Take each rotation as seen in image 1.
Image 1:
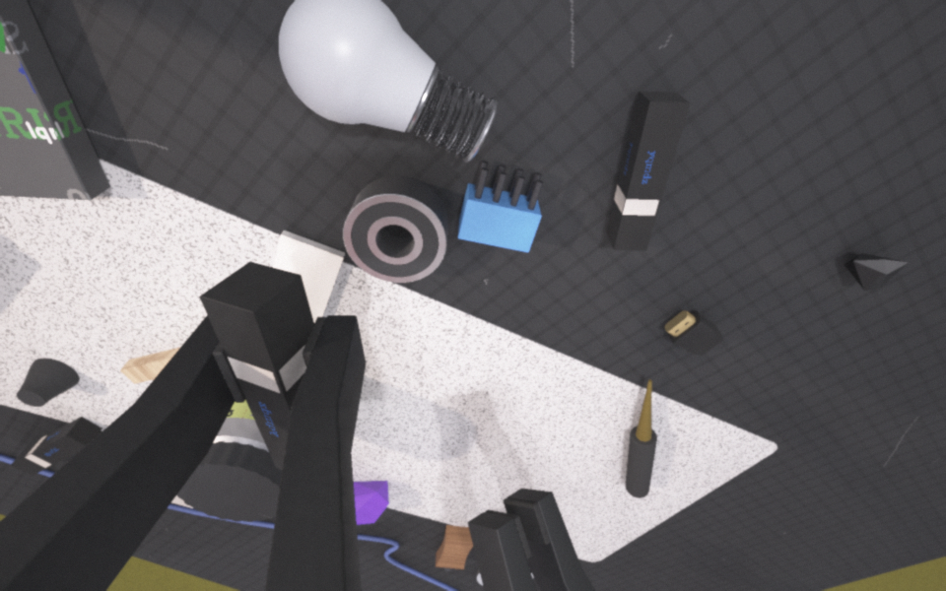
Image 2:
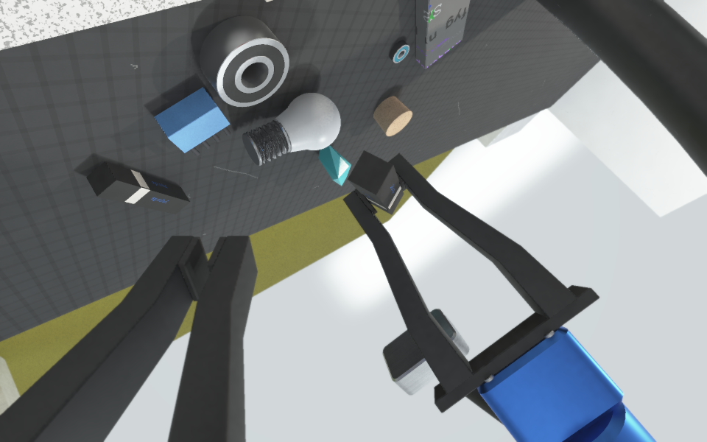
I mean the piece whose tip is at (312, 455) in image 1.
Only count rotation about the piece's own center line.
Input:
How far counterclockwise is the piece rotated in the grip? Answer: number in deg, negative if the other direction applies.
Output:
-22

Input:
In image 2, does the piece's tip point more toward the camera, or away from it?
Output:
toward

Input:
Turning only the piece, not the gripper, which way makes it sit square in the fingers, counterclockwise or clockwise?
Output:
counterclockwise
